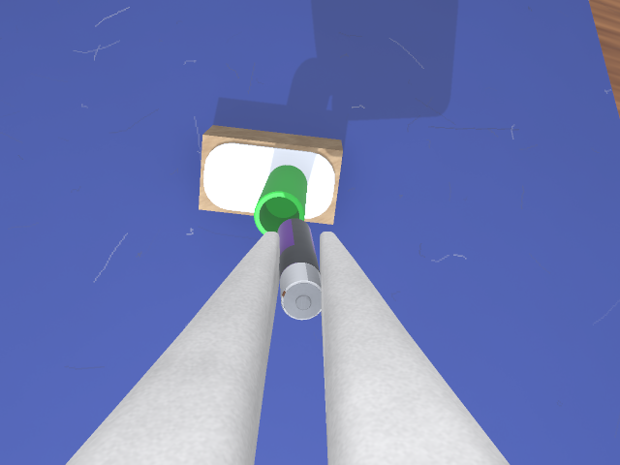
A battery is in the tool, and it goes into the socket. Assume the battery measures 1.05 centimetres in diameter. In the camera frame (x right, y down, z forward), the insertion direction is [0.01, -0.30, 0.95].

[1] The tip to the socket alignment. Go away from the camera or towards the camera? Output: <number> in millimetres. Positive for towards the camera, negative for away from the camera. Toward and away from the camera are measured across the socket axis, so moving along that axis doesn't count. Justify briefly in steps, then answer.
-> Tip at (294, 233), socket at (279, 216)
Gap along the axis ≈ 11.0 mm
Pushed straight in, it lands at (295, 223)
Its miss has a component of 4.0 px away from the camera
Scale that way ≈ 2.92 px/mm
Offset = 4.0 / 2.92 = 1.4 mm
So: 1.4

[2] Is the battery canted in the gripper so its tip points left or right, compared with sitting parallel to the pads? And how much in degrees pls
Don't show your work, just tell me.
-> Left, 4°

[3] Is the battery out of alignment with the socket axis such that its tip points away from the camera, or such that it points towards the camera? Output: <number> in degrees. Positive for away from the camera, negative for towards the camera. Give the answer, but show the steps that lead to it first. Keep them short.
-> Tip at (294, 233)
30 mm back along its center line: (299, 275)
If it were straight, that would be at (289, 268)
The difference has a component of 4.8 px away from the camera
At about 3.61 px/mm, that's 4.8 / 3.61 = 1.3 mm
Its back end leans asin(1.3 / 30) = 2° that way, so its tip points towards the camera
So: -2

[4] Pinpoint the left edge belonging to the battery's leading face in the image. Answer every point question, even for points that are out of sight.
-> (278, 231)

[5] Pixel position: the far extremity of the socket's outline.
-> (275, 235)

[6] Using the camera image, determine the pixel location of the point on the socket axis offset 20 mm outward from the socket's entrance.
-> (274, 234)

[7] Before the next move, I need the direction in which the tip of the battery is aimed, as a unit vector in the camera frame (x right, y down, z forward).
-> [-0.08, -0.36, 0.93]
